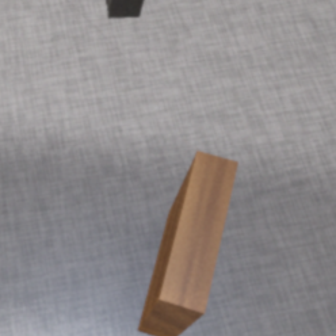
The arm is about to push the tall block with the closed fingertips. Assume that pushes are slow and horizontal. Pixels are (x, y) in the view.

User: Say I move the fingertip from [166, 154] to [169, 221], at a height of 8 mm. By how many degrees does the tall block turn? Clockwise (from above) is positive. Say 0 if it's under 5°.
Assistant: 0
